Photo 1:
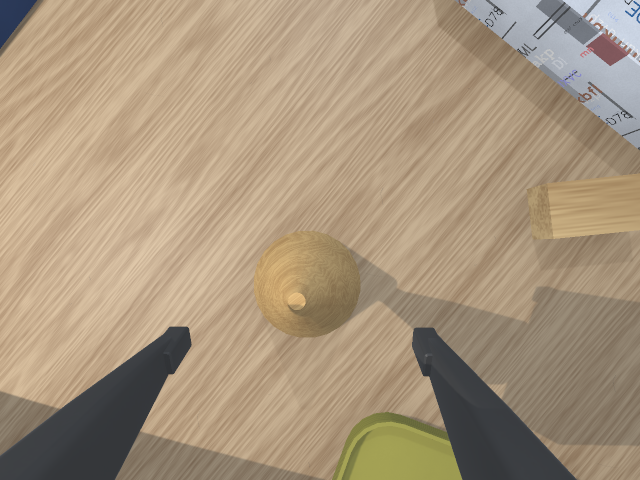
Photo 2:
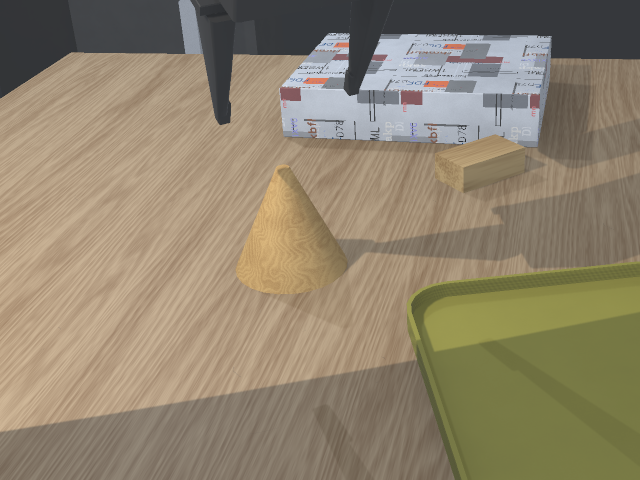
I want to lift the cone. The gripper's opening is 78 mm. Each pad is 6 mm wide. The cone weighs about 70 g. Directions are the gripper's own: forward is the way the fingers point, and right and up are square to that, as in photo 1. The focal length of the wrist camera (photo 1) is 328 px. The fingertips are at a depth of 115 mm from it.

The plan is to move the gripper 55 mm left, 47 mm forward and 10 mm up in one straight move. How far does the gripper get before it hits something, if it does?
All the way
